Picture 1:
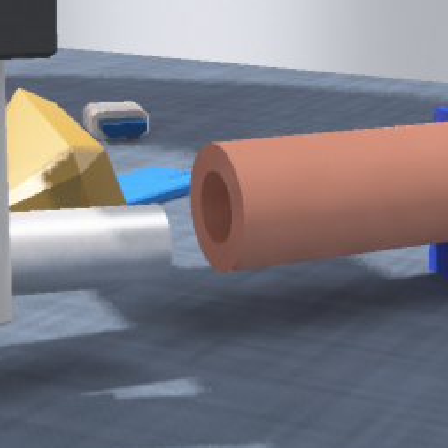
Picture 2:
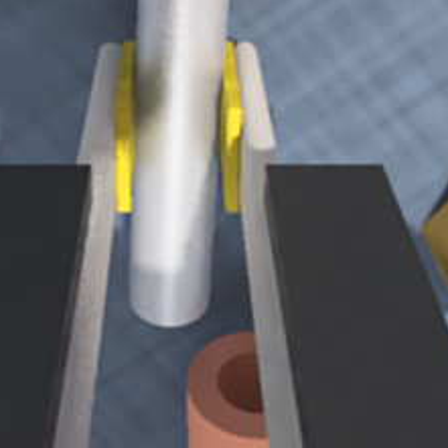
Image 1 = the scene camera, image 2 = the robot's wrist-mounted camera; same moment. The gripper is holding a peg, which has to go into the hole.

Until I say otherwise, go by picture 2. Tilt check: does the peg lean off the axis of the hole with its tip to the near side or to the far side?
far side

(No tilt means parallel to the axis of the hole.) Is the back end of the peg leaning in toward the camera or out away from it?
toward

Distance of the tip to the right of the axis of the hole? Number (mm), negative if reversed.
-15.6

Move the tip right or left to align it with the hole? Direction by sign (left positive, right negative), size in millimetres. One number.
-15.6

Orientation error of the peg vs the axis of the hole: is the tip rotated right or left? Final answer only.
left

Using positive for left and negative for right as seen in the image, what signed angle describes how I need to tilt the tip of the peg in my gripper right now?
-4°
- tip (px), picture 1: [158, 243]
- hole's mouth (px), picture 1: [216, 207]
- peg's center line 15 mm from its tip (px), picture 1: [76, 249]
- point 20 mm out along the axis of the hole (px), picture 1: [118, 218]
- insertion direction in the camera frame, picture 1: [0.87, -0.11, 0.48]
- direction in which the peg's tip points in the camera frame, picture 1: [0.90, -0.06, 0.43]
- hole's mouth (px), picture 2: [255, 381]
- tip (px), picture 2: [169, 296]
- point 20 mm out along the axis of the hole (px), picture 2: [256, 291]
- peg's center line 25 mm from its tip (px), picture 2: [174, 177]
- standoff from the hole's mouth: 18.3 mm
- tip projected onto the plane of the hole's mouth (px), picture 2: [171, 378]
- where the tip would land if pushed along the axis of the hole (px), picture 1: [250, 232]

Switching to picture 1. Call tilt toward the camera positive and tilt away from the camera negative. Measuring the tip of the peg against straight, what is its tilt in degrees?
+3°

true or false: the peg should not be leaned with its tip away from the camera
false
